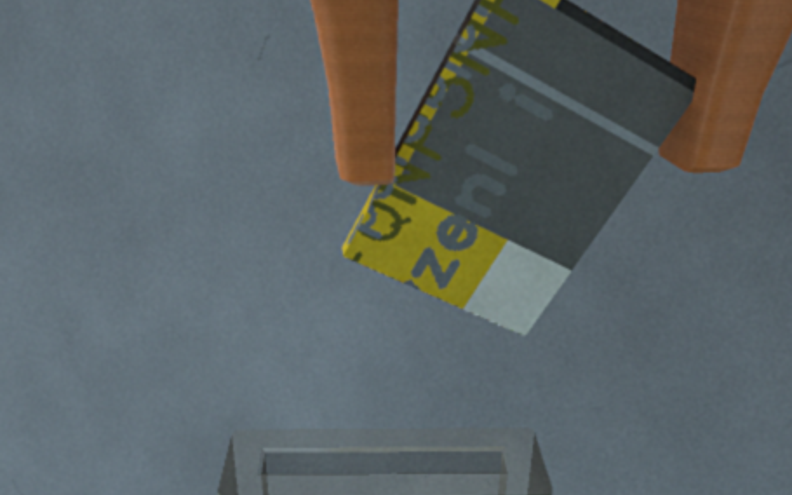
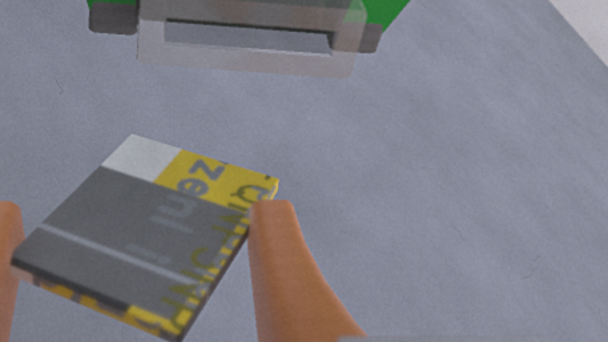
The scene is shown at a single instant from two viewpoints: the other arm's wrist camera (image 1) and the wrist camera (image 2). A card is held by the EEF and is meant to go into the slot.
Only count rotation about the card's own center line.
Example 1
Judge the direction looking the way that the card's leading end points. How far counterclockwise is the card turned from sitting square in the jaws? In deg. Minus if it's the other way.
-1
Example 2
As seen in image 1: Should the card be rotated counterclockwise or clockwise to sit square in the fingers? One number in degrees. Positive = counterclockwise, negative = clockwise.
1
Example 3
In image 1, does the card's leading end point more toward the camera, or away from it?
Away
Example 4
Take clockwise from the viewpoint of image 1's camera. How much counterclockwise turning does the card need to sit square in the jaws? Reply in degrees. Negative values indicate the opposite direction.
1
